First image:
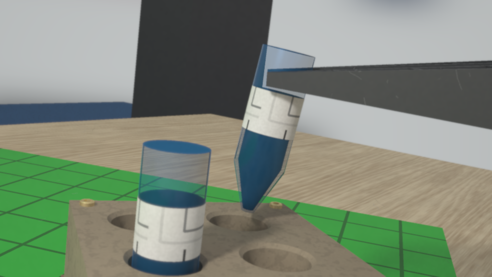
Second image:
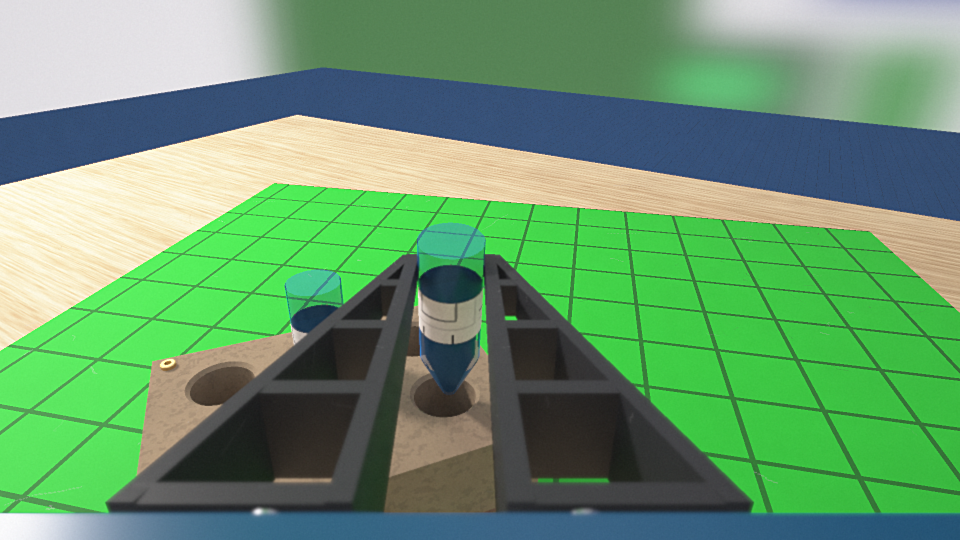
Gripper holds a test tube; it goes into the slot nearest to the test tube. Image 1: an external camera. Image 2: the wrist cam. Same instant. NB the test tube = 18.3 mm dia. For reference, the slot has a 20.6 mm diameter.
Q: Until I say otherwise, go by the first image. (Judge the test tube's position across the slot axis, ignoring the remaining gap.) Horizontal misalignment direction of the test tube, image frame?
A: right
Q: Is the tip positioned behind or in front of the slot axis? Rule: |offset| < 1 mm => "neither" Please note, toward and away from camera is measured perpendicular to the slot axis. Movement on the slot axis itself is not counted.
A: behind
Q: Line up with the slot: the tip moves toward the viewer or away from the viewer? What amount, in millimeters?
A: 1.5 mm toward
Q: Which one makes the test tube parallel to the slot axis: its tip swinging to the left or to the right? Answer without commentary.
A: right
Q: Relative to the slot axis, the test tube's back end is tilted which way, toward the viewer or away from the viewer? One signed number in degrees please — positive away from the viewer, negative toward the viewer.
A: 1
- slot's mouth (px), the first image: [239, 220]
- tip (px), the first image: [247, 210]
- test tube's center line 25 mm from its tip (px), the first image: [265, 142]
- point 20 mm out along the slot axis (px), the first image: [245, 164]
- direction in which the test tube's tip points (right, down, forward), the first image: [-0.24, 0.96, 0.14]
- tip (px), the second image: [449, 389]
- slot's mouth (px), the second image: [445, 392]
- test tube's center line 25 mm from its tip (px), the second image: [450, 331]
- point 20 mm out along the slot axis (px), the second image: [444, 342]
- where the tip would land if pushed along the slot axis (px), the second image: [449, 397]
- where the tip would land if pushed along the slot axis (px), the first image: [246, 219]
